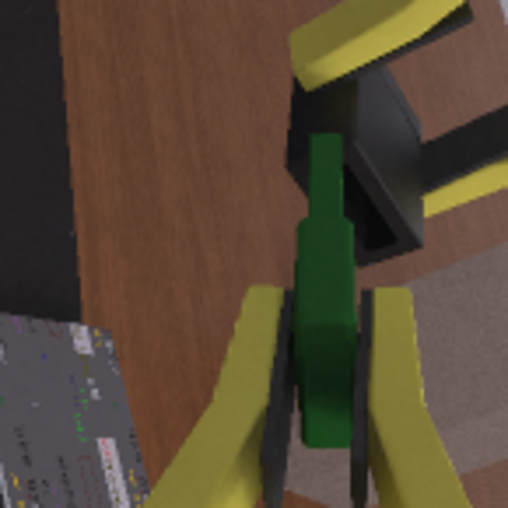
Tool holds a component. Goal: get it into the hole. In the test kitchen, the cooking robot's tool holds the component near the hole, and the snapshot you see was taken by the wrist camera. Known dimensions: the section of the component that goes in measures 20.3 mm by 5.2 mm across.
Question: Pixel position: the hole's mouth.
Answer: (356, 208)
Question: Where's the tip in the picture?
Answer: (327, 181)
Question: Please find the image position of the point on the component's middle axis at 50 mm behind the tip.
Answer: (327, 384)
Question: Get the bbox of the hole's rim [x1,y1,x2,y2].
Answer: [314, 164, 396, 250]
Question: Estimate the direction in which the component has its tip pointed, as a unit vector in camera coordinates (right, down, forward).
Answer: [-0.05, -0.59, 0.81]
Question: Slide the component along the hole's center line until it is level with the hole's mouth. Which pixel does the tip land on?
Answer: (328, 161)
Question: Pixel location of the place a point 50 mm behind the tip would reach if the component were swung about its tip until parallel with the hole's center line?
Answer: (312, 428)
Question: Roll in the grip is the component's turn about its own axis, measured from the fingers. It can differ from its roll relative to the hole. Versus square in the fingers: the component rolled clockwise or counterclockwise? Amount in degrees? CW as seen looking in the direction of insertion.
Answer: 0 degrees
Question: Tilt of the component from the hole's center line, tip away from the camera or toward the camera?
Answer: Away
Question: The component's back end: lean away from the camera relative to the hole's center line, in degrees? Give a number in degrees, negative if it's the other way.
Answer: -10
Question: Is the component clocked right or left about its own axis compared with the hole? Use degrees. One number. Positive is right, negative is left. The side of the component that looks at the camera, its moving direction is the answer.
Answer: 25
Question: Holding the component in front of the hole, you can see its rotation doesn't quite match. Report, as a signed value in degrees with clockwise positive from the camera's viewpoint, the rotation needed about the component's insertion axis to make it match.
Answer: -25 degrees
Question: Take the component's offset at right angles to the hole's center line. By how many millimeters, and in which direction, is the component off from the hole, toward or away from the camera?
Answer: 10.9 mm toward the camera
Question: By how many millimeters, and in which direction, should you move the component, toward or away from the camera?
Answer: 10.9 mm away from the camera
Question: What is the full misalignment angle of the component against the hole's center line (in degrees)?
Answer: 11 degrees
